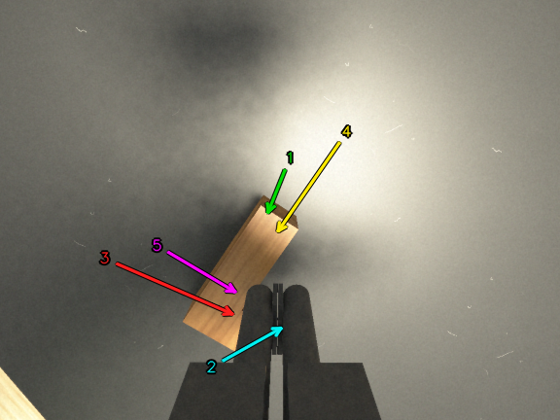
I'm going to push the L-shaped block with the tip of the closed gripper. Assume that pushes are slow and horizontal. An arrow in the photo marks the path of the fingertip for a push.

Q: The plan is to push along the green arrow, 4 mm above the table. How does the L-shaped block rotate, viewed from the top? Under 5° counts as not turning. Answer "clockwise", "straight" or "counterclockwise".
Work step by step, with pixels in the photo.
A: The push goes from (284, 170) to (268, 212).
In the photo, it goes mostly down.
The center of mass is at (243, 279). Projected to the push's height, it's at (244, 273).
The push's line passes through the center of mass.
Pushing down, through the center of mass, slides it with almost no turn.
Answer: straight
